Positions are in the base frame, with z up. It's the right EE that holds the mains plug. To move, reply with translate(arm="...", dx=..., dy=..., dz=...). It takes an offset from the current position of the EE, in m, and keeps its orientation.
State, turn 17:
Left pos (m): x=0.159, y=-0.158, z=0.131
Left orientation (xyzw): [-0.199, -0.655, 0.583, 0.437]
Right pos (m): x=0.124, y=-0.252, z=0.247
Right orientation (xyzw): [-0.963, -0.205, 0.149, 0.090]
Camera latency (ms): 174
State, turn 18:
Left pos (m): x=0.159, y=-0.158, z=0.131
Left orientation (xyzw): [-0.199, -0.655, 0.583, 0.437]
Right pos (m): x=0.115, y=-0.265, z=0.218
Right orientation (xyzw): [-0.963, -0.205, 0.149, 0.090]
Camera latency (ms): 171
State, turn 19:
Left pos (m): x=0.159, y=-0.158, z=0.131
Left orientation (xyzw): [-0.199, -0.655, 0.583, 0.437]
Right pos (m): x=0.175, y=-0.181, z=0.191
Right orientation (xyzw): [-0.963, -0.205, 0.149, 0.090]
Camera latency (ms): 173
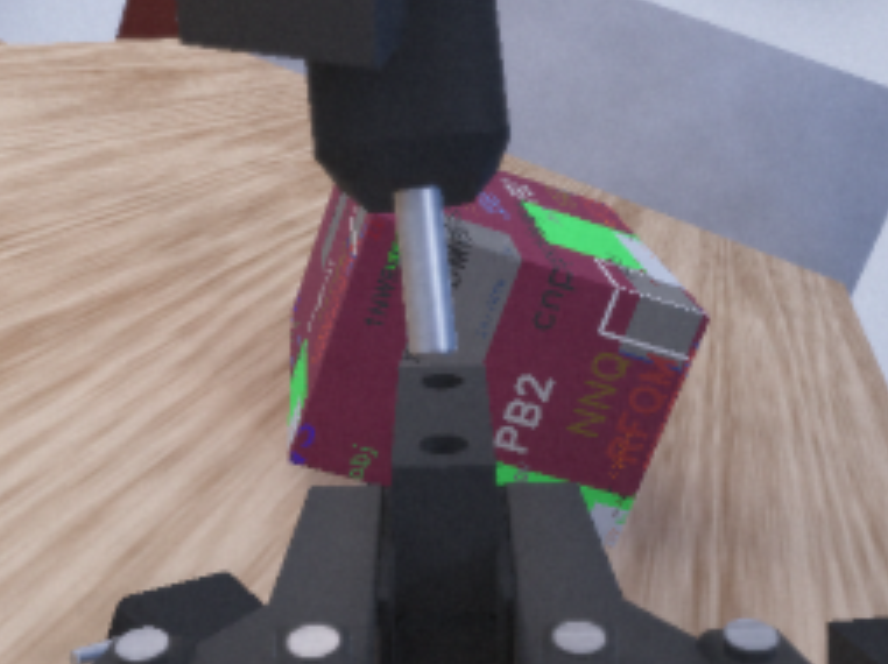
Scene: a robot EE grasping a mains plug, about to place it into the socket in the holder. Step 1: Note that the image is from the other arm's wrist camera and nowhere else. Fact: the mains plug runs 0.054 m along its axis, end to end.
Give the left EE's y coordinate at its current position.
-0.158
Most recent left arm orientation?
[-0.199, -0.655, 0.583, 0.437]
